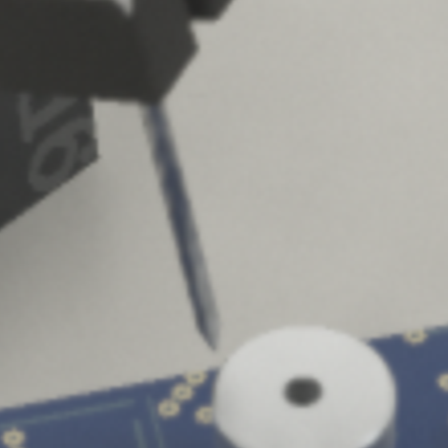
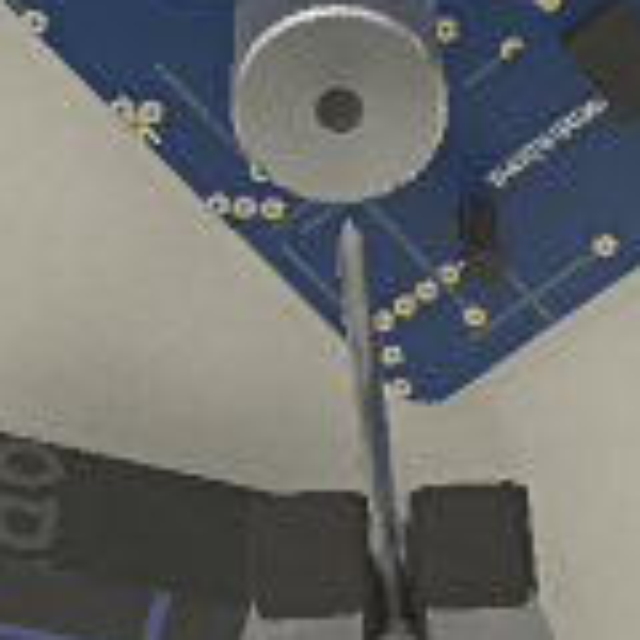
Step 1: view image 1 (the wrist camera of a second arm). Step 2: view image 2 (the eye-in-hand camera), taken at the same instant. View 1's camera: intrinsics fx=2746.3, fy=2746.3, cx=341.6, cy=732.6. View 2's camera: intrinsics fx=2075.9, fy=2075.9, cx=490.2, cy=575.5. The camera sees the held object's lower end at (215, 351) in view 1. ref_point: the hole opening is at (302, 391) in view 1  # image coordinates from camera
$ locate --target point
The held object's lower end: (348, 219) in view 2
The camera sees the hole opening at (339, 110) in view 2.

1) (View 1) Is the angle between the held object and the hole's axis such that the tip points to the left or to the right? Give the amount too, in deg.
Right, 7°

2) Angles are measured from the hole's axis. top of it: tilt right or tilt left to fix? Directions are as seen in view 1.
right

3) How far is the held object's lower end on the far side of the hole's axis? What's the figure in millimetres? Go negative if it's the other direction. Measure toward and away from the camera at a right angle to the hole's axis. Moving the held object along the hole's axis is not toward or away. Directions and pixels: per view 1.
3

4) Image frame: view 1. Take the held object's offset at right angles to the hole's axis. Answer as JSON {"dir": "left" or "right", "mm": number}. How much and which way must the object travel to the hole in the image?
{"dir": "right", "mm": 7}
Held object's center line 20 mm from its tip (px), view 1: (168, 166)
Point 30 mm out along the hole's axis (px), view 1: (291, 106)
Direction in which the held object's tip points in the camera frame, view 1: [0.14, 0.57, 0.81]
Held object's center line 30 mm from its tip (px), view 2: (383, 517)
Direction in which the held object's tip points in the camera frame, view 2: [-0.12, -0.71, 0.69]
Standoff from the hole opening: 2 mm
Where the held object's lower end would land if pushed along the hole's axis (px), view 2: (347, 208)
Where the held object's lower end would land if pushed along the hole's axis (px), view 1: (216, 365)
